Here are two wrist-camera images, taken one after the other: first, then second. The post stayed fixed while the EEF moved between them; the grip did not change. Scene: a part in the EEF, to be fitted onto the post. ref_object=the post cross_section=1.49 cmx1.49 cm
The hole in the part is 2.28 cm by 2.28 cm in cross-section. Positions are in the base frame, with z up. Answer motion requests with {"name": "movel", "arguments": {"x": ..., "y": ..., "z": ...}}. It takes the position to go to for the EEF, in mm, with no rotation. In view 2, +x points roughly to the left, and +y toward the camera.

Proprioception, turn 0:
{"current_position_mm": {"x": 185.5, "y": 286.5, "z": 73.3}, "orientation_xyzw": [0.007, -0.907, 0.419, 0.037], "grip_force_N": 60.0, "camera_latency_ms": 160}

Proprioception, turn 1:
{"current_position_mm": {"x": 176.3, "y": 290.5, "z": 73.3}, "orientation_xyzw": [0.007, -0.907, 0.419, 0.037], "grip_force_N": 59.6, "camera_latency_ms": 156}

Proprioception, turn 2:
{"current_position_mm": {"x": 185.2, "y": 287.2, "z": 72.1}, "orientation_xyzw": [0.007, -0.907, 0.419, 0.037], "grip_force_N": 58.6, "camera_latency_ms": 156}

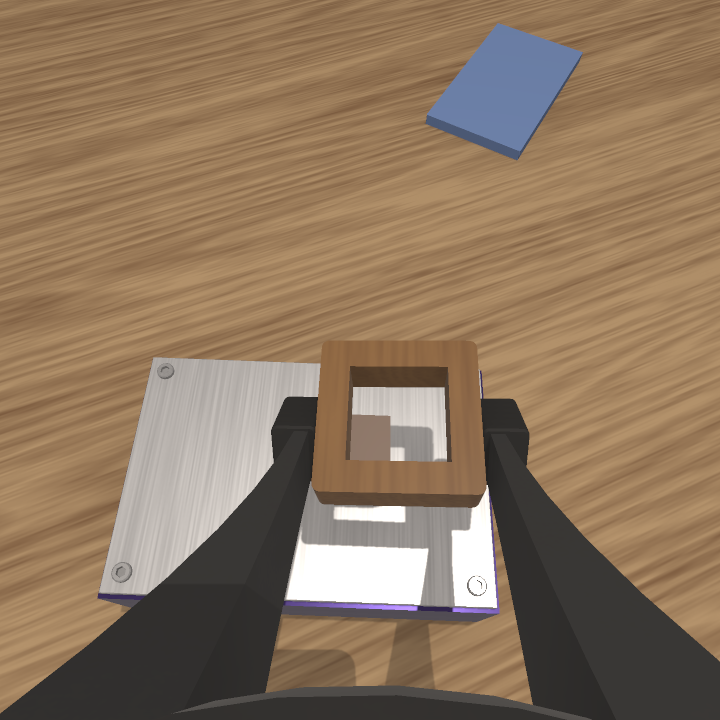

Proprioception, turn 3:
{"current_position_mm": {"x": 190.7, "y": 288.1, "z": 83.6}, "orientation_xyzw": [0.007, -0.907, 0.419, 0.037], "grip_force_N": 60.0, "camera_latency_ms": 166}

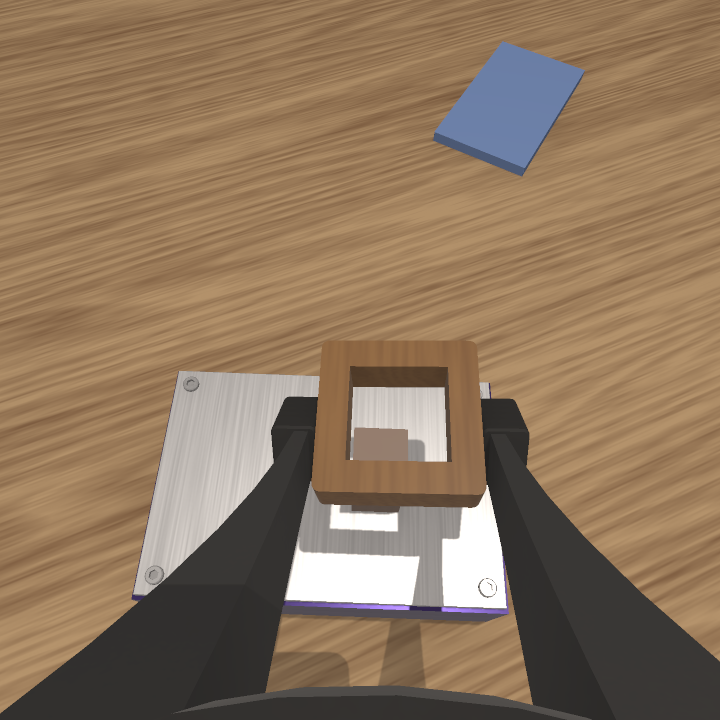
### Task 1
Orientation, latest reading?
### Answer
[0.007, -0.907, 0.419, 0.037]

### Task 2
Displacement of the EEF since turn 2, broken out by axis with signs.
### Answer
{"x": 5.5, "y": 0.9, "z": 11.5}

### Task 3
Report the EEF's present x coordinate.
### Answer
190.7

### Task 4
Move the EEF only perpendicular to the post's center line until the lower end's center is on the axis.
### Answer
{"name": "movel", "arguments": {"x": 194.0, "y": 287.6, "z": 83.6}}

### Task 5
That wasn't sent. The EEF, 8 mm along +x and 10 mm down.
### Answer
{"name": "movel", "arguments": {"x": 198.7, "y": 288.1, "z": 73.6}}
